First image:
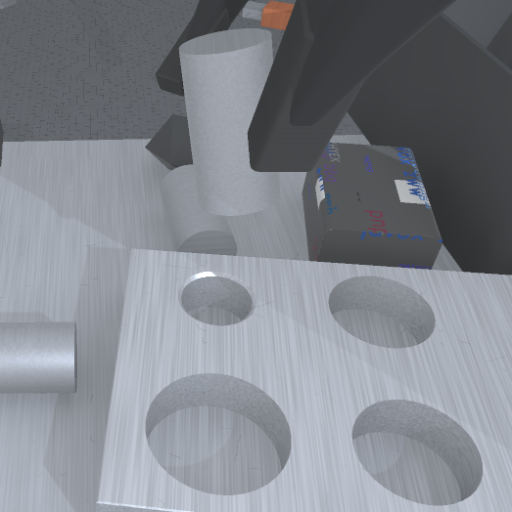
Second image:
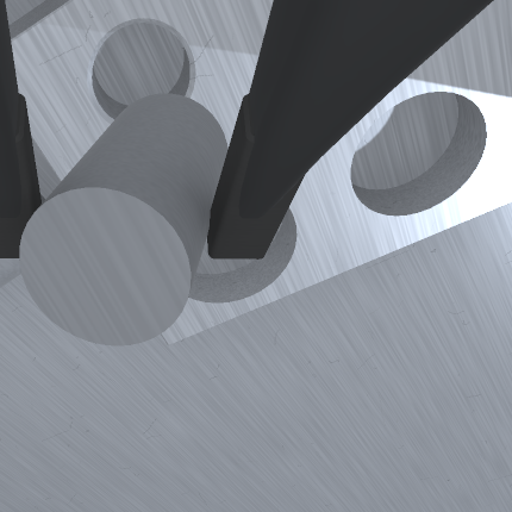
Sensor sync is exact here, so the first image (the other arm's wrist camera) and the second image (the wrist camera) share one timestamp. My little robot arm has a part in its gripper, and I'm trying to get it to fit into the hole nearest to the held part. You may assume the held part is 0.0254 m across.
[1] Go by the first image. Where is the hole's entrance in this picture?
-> (216, 297)
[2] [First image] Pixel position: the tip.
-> (238, 197)
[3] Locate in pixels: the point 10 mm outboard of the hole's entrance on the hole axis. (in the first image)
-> (219, 277)
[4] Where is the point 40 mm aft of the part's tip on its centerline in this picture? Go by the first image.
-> (227, 69)
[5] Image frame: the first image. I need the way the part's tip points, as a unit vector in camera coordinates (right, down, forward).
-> [0.19, 0.84, 0.50]
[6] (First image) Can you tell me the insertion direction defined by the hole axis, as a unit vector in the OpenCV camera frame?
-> [0.02, 0.73, 0.68]
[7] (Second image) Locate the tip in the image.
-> (165, 159)
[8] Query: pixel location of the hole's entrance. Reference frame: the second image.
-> (141, 79)
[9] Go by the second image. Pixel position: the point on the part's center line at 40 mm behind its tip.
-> (116, 247)
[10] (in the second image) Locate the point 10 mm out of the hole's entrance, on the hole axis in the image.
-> (142, 91)
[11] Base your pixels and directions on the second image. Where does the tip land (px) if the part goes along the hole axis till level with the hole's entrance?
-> (151, 85)
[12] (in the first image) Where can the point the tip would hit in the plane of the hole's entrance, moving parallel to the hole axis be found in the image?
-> (221, 303)
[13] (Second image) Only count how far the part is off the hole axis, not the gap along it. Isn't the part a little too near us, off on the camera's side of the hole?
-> No
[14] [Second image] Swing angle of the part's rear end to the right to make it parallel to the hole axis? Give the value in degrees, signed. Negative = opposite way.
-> 14
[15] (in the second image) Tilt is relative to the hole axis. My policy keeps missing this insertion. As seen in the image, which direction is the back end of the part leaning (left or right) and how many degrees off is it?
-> Left, 14 degrees
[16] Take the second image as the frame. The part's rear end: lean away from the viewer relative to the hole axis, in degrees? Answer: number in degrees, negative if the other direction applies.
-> -7
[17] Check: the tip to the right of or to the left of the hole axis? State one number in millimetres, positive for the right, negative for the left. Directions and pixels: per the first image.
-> 2
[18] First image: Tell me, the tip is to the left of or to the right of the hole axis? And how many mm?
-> Right, 2 mm
